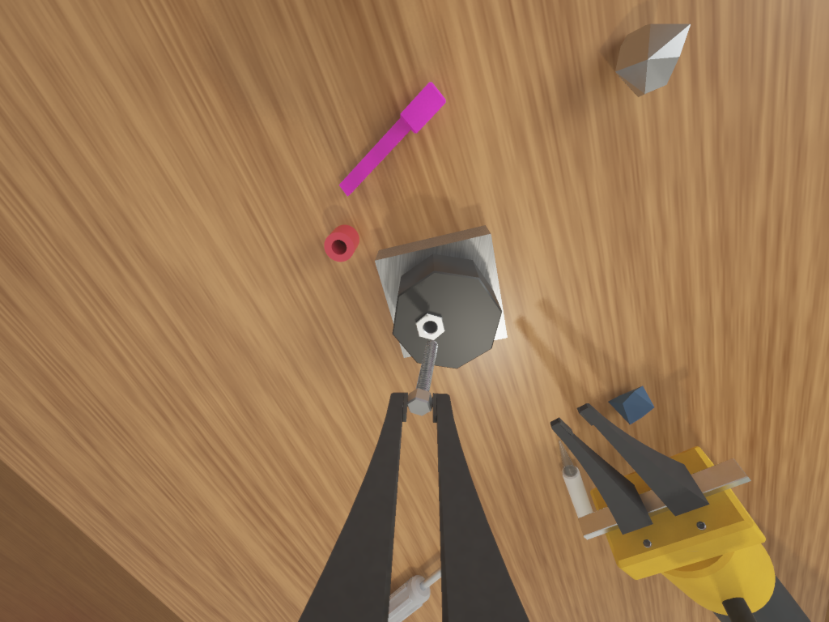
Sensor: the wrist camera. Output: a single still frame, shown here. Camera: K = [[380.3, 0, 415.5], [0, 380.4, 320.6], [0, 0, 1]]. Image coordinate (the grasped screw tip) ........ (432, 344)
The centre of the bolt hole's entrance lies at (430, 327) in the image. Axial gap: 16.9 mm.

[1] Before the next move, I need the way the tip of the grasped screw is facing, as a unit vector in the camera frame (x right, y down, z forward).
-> [0.16, -0.56, 0.81]

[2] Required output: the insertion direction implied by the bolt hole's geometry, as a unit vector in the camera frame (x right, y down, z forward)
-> [0.02, -0.44, 0.90]

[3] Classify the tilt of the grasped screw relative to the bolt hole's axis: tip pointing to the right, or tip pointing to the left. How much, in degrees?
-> 8° right

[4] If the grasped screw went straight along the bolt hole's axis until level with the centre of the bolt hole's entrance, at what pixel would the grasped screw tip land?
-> (431, 328)

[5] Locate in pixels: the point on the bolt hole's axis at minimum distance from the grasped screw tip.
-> (430, 343)

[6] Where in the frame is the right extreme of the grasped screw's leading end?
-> (437, 344)

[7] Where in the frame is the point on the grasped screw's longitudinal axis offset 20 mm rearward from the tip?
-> (426, 371)

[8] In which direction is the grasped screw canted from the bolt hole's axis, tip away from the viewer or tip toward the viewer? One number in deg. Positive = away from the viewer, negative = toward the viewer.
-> -8

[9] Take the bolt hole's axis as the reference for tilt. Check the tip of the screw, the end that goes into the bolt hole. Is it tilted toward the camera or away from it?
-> Toward the camera
